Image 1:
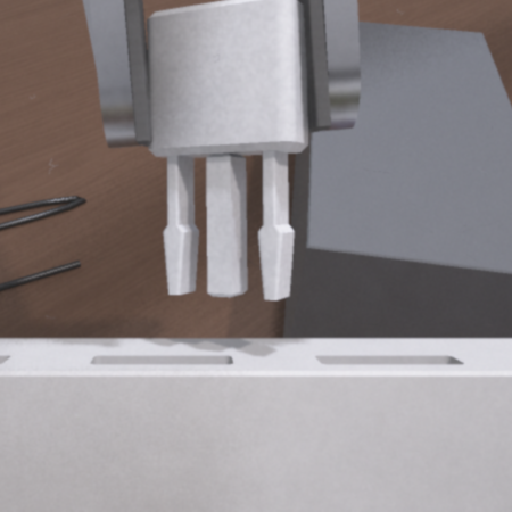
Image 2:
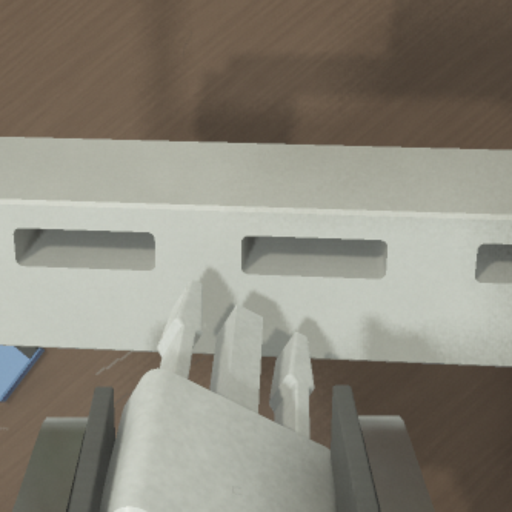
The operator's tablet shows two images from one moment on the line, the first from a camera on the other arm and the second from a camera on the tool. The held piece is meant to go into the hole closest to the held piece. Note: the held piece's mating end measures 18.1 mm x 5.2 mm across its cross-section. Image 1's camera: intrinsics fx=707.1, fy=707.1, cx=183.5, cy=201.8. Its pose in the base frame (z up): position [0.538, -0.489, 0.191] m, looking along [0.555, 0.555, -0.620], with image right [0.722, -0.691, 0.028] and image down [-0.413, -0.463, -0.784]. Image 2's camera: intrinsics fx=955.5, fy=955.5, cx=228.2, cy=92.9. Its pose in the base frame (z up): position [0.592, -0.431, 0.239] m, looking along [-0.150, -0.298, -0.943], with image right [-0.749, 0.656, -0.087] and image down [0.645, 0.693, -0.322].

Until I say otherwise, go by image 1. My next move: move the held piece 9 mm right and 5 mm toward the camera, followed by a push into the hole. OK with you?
No. That move goes the wrong way. Roll the held piece 28° counterclockwise, as seen from its tail end. Move the held piece 9 mm left and 5 mm toward the camera. Then guide it straight in.

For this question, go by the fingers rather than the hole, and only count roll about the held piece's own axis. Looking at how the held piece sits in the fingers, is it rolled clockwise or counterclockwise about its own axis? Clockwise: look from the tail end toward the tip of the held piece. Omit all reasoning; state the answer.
Clockwise
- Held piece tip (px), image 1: (227, 295)
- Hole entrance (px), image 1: (162, 359)
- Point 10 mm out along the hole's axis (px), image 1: (162, 283)
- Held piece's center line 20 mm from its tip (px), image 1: (226, 150)
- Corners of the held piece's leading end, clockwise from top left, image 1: (167, 294), (185, 290), (290, 295), (276, 300)
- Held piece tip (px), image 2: (239, 324)
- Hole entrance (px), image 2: (313, 257)
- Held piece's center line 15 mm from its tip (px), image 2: (232, 403)
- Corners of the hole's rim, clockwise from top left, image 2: (241, 235), (388, 240), (385, 279), (241, 274)
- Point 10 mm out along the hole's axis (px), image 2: (314, 300)
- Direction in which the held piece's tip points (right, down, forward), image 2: [0.06, -0.34, 0.94]
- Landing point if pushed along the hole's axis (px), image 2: (243, 289)
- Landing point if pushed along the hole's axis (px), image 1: (227, 351)
